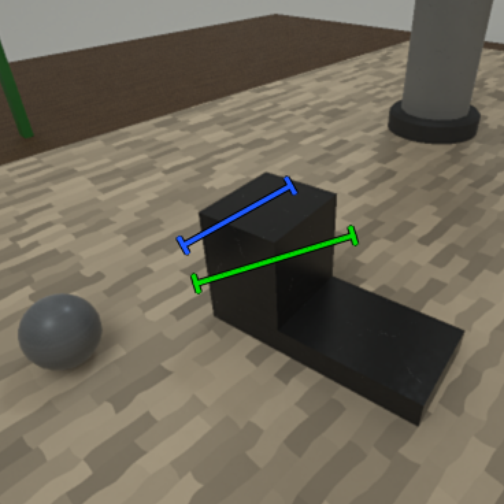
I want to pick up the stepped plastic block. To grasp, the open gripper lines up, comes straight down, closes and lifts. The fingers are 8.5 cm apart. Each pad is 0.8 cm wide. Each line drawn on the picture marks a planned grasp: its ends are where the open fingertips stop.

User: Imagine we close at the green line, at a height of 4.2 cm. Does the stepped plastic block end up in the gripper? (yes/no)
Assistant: yes
